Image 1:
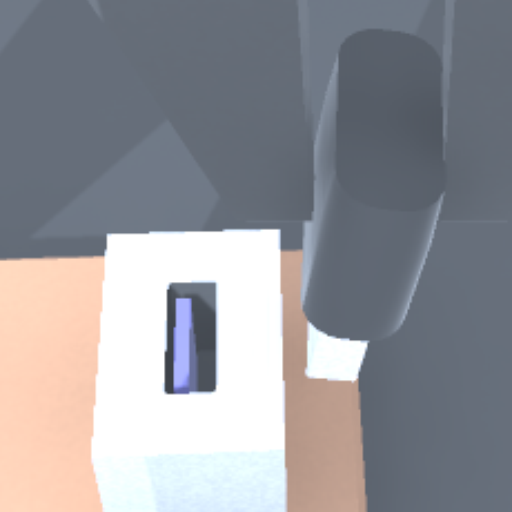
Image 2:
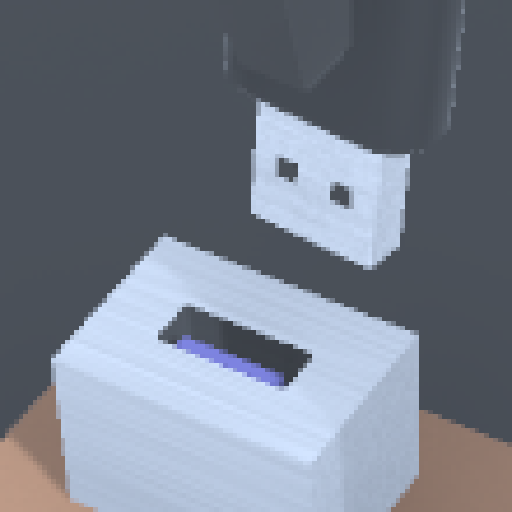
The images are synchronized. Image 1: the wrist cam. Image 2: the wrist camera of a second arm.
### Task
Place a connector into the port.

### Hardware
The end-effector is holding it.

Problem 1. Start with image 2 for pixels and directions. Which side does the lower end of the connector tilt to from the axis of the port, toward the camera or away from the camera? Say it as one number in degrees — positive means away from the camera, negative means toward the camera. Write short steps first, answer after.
Lower end at (324, 230)
10 mm back along its center line: (334, 122)
If it were straight, that would be at (321, 129)
The difference has a component of 7.6 px away from the camera
At about 8.31 px/mm, that's 7.6 / 8.31 = 0.9 mm
Its top leans asin(0.9 / 10) = 5° that way, so its lower end points toward the camera
=> -5
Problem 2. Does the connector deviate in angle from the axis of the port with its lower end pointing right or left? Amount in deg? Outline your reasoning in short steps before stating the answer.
Lower end at (324, 230)
10 mm back along its center line: (334, 122)
If it were straight, that would be at (321, 129)
The difference has a component of 13.5 px right
At about 12.7 px/mm, that's 13.5 / 12.7 = 1.1 mm
Its top leans asin(1.1 / 10) = 6° that way, so its lower end points left
=> left, 6 degrees
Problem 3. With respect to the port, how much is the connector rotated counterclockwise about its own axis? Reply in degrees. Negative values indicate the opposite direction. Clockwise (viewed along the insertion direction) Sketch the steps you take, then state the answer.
Across its lower end, its midline runs from (264, 202) to (385, 259)
Matched to the port, that would run from (262, 204) to (388, 257)
So it's rolled about 4° clockwise
=> -4
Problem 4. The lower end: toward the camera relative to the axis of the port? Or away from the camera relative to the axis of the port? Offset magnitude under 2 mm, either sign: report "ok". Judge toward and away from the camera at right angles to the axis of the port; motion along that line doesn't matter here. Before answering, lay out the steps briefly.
Image 2: lower end at (324, 230), port at (234, 346)
Image 1: lower end at (332, 323), port at (191, 336)
Let g be the gap along the axis, d the offset away from image 2's camera, and s the offset to the right in image 2
s ≈ 7.7 mm
In image 2 it looks 8.7 mm out along the axis: 0.74 g + 0.67 d - 0.01 s = 8.7
In image 1 it looks 12.8 mm across the axis (right is positive): 0.89 d + 0.45 s = 12.8
Solving: g = 2.4 mm, d = 10.5 mm
=> away
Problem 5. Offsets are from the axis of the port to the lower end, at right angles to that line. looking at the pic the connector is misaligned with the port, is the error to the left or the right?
to the right
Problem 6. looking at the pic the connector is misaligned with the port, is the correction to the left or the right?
to the left
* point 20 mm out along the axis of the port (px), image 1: (176, 200)
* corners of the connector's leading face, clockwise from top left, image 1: (310, 266), (357, 271), (355, 383), (305, 378)
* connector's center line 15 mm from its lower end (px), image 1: (359, 228)
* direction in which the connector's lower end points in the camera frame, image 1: [-0.17, 0.63, 0.76]
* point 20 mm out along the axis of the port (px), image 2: (221, 143)
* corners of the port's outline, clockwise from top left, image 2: (186, 303), (315, 354), (284, 390), (155, 338)
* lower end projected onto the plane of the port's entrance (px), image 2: (325, 253)
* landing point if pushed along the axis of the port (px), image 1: (332, 337)
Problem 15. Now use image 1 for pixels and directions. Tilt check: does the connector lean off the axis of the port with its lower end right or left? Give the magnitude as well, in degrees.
left, 8 degrees
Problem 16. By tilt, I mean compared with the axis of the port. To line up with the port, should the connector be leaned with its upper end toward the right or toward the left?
Its upper end should be leaned toward the left.
